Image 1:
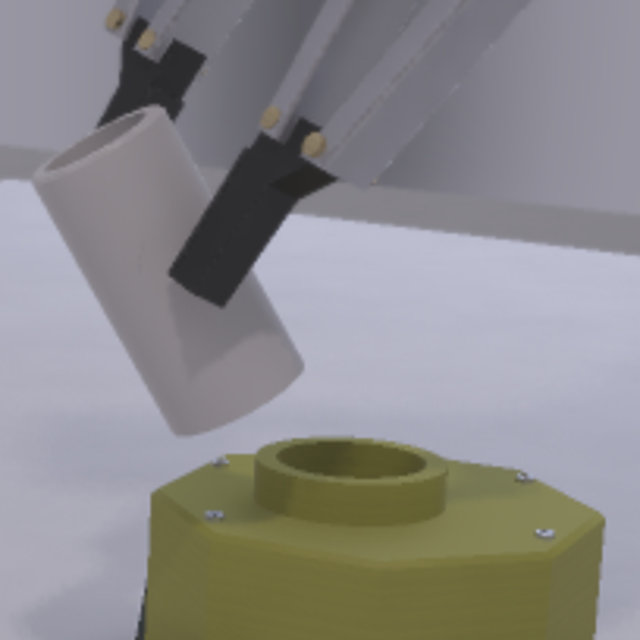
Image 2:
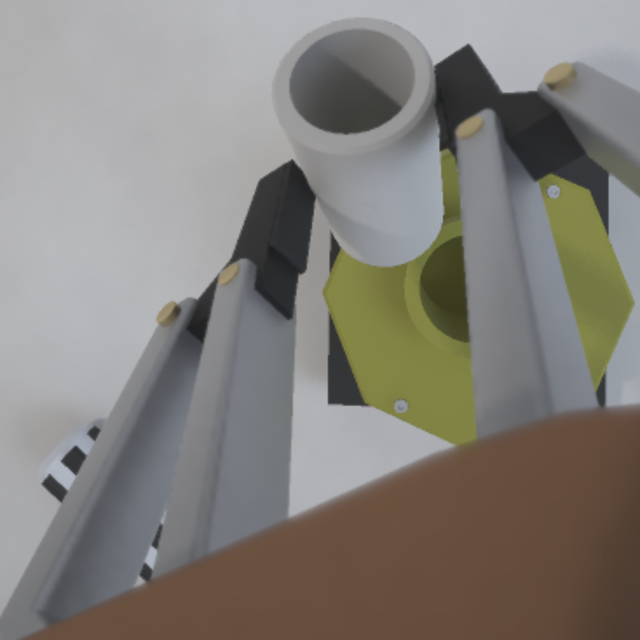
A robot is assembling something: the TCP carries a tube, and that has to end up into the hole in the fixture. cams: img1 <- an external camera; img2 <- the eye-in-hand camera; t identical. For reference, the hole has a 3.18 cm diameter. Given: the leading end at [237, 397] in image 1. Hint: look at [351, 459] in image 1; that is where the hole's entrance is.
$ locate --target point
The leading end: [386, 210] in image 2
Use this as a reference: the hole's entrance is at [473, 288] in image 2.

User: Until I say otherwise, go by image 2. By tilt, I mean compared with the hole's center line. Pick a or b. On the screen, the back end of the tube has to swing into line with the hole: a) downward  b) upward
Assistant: a
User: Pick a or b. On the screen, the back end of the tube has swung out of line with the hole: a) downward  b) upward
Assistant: b
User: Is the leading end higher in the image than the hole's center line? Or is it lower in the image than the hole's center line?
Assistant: higher
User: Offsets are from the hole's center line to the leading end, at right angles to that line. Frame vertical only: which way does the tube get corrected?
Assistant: Toward the bottom
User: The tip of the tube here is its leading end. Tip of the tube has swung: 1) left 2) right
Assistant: 2
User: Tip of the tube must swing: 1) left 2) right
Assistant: 1
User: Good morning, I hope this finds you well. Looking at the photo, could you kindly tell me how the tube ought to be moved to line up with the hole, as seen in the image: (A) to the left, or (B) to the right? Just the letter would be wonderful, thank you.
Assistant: B
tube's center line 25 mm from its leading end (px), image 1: [180, 295]
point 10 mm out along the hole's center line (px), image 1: [353, 414]
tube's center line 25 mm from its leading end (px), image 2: [375, 168]
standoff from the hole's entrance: 19 mm
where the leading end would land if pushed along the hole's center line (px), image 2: [388, 202]
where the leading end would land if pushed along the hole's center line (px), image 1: [233, 483]
